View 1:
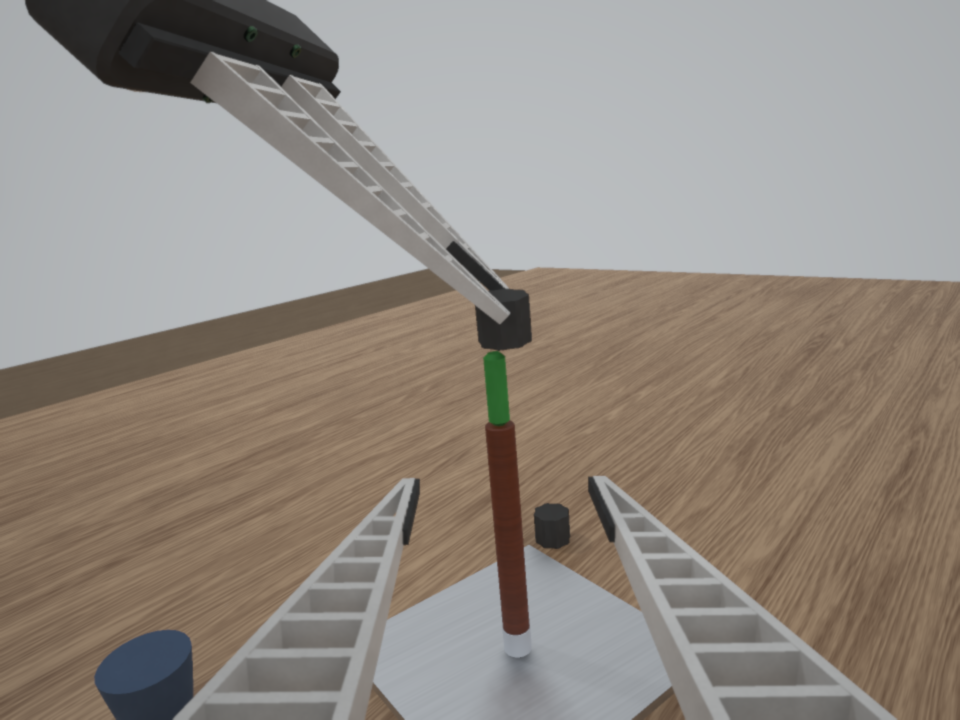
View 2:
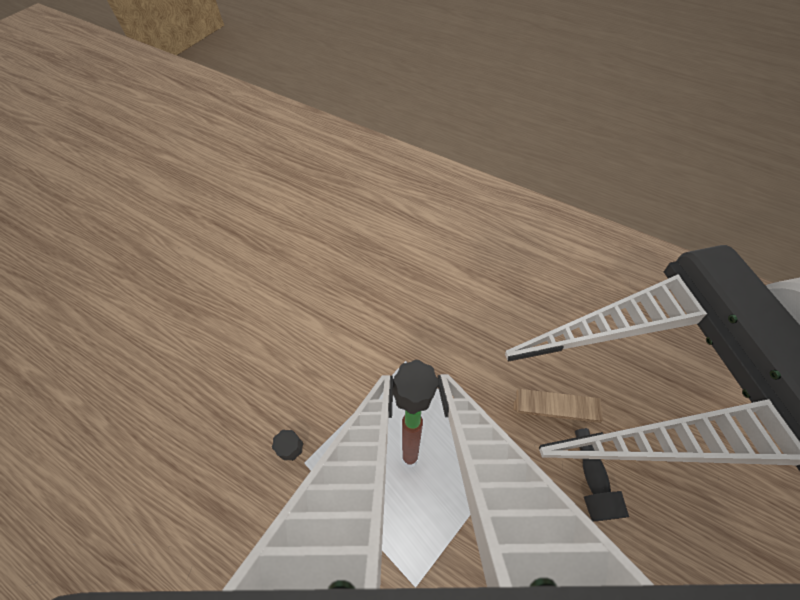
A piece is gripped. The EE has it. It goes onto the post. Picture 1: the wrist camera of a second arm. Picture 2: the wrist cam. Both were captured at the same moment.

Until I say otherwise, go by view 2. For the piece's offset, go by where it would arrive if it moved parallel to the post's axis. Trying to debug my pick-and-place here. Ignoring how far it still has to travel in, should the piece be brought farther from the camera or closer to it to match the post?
Closer
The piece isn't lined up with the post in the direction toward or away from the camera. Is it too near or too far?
Too far
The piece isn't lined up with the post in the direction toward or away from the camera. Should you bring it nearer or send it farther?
Nearer
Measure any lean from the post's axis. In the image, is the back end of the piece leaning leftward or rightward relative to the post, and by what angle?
Rightward, 4°
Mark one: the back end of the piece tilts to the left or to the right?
right
